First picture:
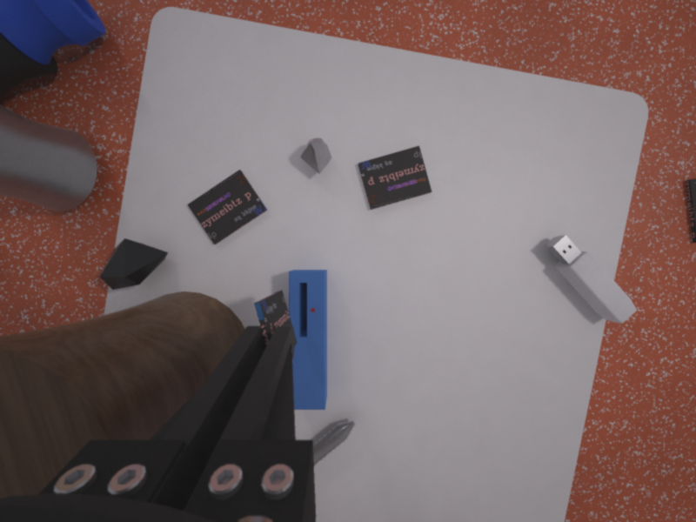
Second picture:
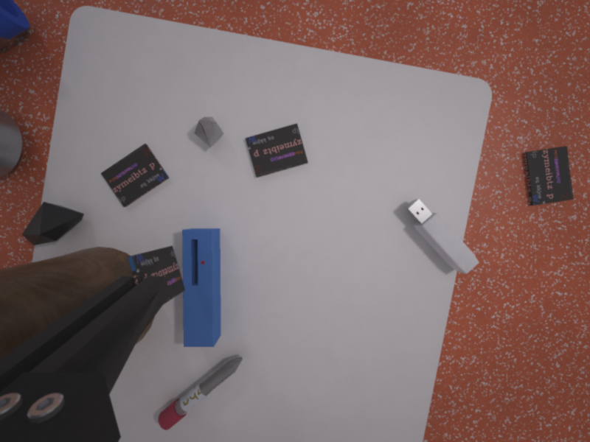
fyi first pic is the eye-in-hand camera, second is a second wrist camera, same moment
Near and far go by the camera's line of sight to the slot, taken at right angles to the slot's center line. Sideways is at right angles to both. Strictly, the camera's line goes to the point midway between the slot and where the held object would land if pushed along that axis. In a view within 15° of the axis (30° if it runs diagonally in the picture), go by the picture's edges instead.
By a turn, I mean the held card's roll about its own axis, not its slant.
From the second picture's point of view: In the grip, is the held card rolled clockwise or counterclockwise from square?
Counterclockwise
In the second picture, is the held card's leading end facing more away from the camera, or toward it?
Away
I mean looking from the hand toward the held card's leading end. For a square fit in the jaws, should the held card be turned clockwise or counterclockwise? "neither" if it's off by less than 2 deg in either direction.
Clockwise
